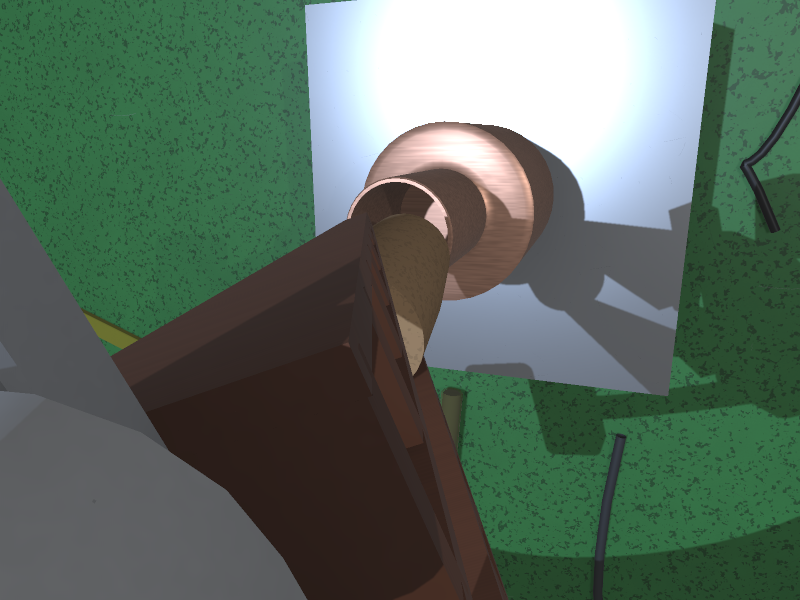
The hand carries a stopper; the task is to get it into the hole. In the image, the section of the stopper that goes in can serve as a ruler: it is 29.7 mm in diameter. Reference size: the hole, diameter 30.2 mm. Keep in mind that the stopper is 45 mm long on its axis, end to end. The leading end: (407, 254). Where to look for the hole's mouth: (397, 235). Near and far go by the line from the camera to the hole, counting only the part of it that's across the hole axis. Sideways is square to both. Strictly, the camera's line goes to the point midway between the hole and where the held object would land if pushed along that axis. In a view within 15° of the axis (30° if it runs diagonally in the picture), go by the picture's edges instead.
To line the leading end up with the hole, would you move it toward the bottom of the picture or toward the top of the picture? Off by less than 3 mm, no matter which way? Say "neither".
Up

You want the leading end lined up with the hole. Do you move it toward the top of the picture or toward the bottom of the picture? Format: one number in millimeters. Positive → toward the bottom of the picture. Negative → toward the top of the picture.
-6.3

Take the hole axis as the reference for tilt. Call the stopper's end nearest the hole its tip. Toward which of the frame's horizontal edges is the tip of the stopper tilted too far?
Toward the top edge

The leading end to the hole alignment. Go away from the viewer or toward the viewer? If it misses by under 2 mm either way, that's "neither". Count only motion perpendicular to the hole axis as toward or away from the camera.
neither

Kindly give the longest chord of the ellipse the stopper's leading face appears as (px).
86 px

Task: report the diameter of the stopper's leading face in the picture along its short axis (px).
76 px

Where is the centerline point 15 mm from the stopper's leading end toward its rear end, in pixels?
(392, 276)

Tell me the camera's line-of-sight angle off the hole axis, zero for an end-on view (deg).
22 degrees

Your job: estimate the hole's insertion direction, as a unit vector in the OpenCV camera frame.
[0.34, -0.25, 0.91]

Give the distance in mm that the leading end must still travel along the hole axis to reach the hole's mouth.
2.7 mm

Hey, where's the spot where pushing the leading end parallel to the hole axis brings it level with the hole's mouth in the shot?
(410, 253)
